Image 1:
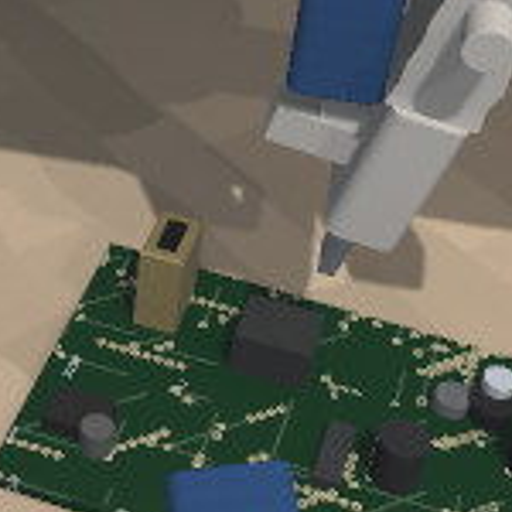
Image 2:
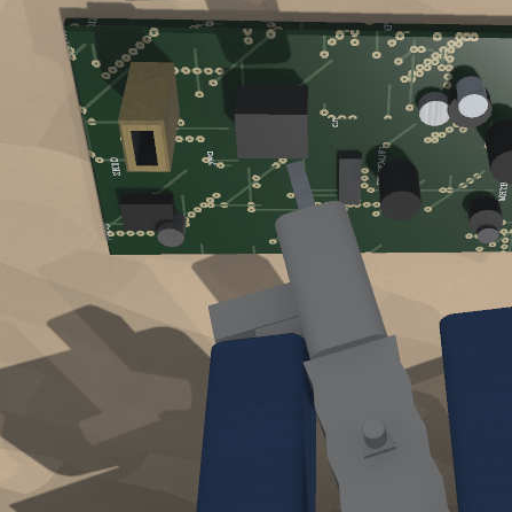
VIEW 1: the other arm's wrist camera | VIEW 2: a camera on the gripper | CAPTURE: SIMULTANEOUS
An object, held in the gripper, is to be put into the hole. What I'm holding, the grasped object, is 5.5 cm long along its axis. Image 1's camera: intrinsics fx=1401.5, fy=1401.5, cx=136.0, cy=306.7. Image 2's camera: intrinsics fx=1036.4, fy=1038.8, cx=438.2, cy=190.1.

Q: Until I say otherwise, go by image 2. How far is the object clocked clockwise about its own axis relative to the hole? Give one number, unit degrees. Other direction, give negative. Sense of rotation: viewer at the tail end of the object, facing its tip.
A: -9
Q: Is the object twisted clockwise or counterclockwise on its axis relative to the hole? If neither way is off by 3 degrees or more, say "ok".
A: counterclockwise
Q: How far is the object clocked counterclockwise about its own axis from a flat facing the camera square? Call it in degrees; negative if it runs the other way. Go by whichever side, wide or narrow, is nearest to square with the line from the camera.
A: -1
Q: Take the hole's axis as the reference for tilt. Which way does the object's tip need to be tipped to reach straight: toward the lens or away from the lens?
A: Away from the lens, by 3°.
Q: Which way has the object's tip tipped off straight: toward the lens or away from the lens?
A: Toward the lens, by 3°.
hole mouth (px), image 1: [172, 235]
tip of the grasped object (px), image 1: [327, 259]
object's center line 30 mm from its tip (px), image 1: [433, 81]
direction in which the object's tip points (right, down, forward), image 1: [-0.25, 0.57, 0.78]
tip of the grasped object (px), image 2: [297, 175]
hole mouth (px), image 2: [144, 148]
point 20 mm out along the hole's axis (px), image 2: [122, 265]
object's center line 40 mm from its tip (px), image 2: [380, 456]
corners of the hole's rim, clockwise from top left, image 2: [130, 130], [153, 131], [158, 165], [136, 165]
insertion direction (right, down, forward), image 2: [-0.08, -0.68, 0.72]
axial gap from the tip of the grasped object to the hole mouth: 3.9 mm
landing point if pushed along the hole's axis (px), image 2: [297, 154]
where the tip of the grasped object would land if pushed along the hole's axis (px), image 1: [321, 283]
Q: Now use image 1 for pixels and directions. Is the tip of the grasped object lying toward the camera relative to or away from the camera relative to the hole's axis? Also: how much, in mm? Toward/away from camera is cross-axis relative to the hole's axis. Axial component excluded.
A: toward, 4.0 mm
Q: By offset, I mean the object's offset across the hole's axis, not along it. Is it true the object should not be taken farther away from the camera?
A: No
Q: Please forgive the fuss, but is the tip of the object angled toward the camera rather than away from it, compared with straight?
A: No
